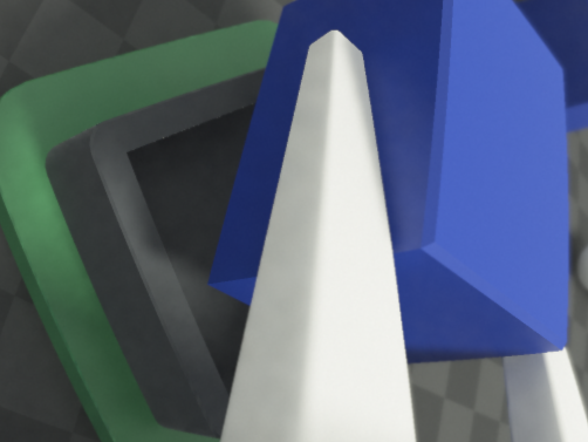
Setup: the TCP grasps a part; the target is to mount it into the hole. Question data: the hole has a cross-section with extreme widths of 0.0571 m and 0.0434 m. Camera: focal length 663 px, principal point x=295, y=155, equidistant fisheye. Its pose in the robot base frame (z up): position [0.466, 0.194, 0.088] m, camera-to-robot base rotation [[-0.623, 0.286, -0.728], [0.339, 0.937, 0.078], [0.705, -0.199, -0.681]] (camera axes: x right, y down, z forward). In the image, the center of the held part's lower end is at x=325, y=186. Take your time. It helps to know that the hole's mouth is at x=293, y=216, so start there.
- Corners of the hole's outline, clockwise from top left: x=126, y=152, x=340, y=70, x=408, y=258, x=232, y=403
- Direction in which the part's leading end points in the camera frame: [-0.72, 0.23, 0.66]
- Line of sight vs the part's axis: 51°
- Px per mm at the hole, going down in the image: 5.5
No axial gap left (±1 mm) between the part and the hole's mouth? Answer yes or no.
No
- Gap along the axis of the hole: 9 mm
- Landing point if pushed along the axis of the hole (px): x=287, y=194
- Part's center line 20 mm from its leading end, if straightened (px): x=421, y=163
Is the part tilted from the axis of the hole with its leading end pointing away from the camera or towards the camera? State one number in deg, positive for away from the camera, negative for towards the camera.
-2
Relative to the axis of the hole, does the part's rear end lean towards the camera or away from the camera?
Away
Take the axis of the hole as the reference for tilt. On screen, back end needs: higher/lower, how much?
Lower, 2°
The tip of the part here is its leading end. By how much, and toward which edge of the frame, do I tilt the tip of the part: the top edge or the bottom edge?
2° toward the top edge
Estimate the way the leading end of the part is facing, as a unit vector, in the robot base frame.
[0.04, 0.03, -1.00]
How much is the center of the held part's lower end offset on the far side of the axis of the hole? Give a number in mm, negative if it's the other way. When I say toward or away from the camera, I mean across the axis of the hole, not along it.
-1
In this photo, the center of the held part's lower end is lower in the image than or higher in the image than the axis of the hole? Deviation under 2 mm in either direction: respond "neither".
Higher
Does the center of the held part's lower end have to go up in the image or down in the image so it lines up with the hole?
Down
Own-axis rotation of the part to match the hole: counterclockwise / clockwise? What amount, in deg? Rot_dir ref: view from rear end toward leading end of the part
42° clockwise
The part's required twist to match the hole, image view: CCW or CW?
CW
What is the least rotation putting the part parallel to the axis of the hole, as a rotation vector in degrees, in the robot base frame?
[-2, 2, 0]
